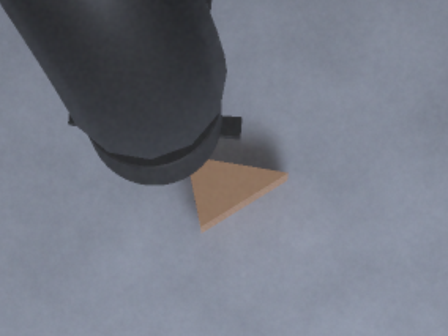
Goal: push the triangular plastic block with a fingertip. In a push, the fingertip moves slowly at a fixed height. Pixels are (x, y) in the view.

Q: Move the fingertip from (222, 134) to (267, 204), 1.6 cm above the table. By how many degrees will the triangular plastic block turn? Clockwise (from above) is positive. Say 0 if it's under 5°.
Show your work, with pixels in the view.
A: In the view, it goes mostly down.
The center of mass is at (225, 189).
The push's line passes right of the center of mass.
Pushing down, right of the center of mass, turns it clockwise.
Answer: 38
